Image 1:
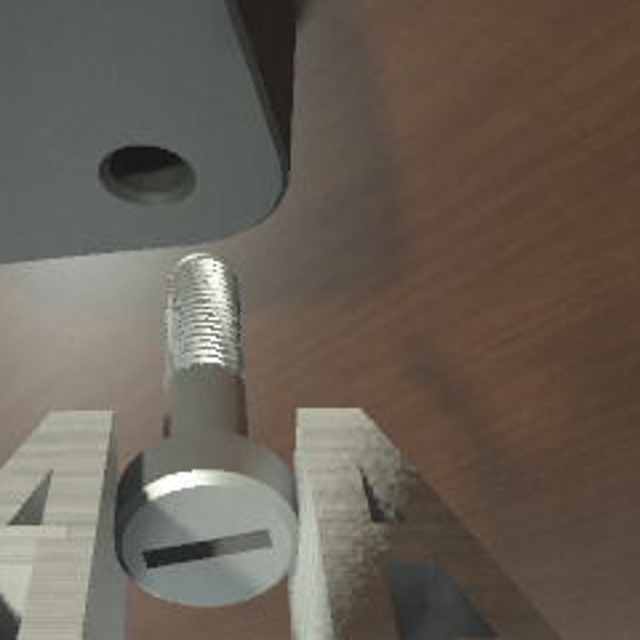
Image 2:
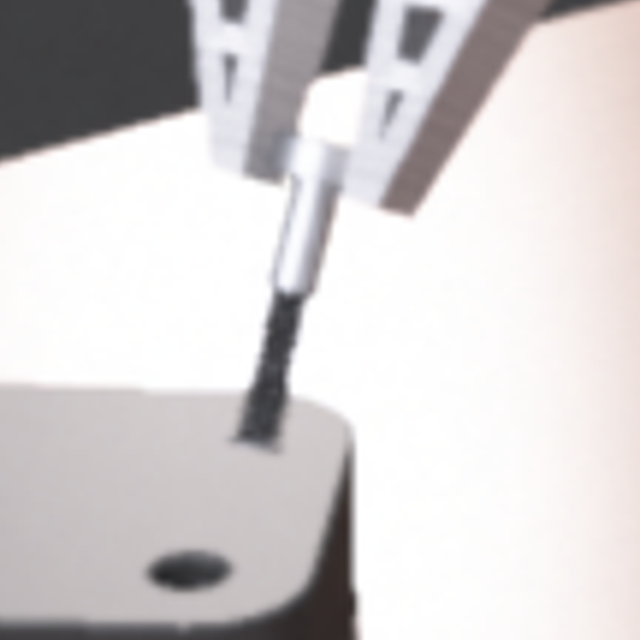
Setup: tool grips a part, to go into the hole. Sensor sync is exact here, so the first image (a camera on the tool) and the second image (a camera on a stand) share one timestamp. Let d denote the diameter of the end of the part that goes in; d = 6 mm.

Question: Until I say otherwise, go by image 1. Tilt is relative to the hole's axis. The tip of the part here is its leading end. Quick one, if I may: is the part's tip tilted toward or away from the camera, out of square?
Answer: Away
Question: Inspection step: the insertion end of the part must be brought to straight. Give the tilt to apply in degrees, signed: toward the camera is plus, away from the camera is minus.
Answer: 28°
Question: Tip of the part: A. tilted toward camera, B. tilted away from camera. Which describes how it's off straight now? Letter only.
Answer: B
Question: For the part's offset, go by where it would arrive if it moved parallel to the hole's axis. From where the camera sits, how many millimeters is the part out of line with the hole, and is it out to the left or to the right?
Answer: 6.1 mm, to the right
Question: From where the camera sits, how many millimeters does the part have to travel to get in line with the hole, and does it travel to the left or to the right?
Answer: 6.1 mm, to the left
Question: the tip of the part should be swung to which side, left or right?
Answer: right
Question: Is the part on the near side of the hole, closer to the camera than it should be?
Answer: Yes
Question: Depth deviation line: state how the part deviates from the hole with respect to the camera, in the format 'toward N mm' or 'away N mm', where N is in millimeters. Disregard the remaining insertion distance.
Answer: toward 3.5 mm
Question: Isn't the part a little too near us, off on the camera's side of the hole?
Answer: Yes
